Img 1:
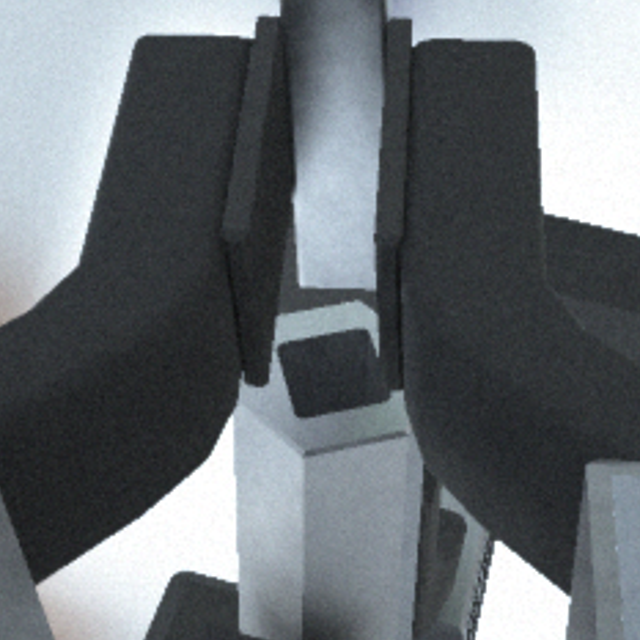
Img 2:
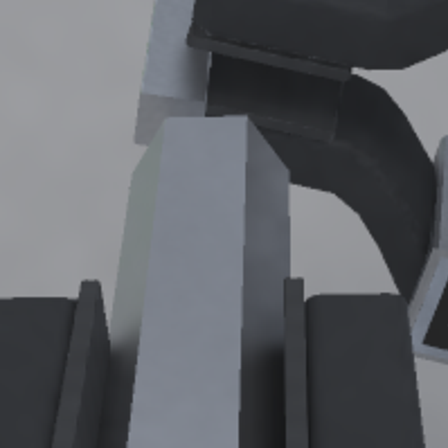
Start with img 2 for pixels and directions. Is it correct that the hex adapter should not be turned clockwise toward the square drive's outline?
Yes
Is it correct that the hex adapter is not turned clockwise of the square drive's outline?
No
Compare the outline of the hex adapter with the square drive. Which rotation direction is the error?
Clockwise
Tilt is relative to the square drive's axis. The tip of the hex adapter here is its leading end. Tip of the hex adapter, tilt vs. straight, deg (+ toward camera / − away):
-3°
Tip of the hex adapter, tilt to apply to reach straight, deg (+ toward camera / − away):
3°
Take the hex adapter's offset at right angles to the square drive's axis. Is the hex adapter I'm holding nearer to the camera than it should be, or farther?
It's nearer than it should be.
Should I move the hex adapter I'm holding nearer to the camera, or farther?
I should move it farther.
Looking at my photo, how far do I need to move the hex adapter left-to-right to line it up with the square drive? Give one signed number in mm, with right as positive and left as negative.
-4.2 mm
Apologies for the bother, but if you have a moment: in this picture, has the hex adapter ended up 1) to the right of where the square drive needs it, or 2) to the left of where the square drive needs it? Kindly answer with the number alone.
1
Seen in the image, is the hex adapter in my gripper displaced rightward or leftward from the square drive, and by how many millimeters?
Rightward, 4.2 mm
